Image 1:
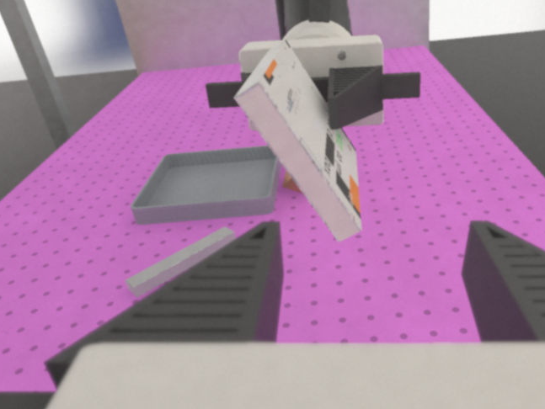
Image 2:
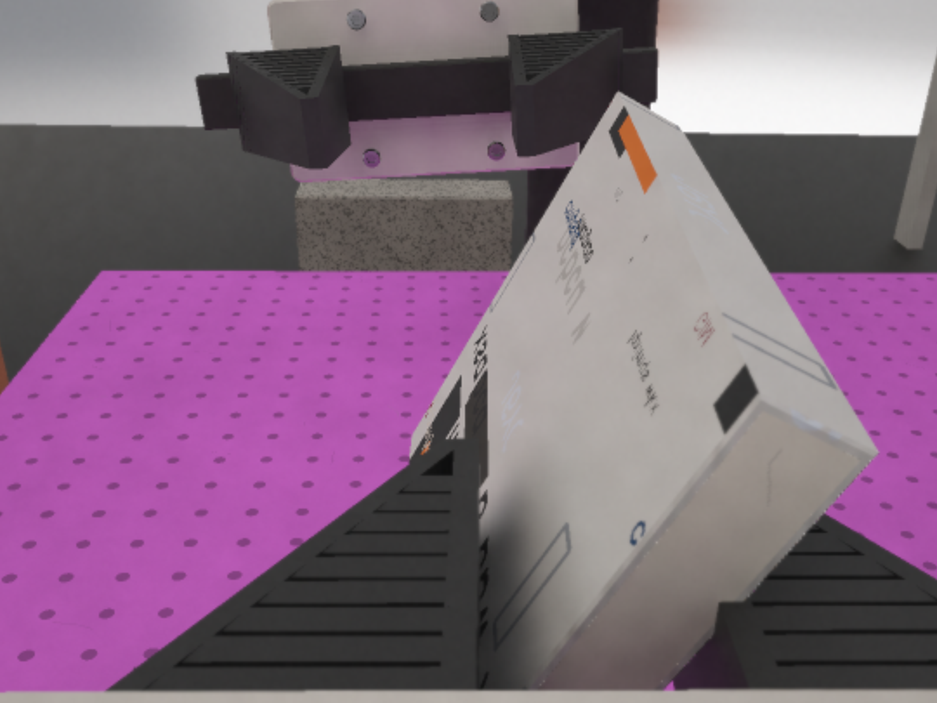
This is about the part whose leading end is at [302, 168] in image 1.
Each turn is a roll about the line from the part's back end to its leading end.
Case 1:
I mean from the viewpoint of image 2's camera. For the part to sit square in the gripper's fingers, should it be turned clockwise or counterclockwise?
counterclockwise
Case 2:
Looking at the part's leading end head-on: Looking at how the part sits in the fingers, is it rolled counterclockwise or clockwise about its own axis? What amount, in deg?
counterclockwise, 29 degrees
